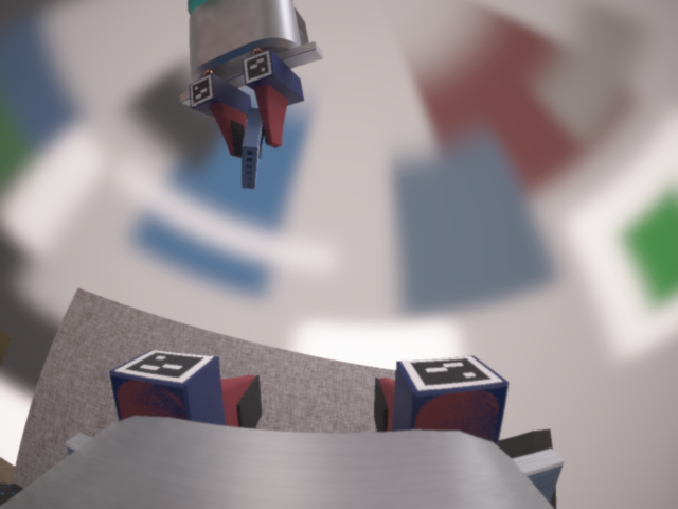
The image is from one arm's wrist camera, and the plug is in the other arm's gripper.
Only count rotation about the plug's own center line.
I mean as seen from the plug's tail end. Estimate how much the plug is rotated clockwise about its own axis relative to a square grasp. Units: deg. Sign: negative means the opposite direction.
-32
